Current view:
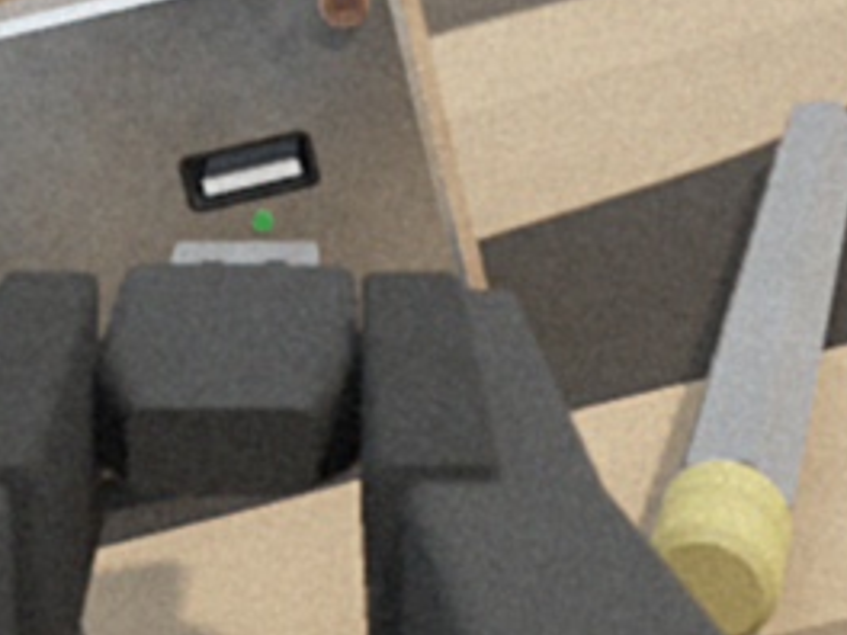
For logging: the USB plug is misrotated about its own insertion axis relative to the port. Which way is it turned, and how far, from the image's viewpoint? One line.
clockwise 14 degrees
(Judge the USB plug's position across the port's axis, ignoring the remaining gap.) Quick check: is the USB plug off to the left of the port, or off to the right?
It's off to the right.
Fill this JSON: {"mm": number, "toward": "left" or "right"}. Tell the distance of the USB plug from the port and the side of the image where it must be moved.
{"mm": 0.7, "toward": "left"}
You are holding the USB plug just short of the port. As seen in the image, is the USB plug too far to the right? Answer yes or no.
Yes
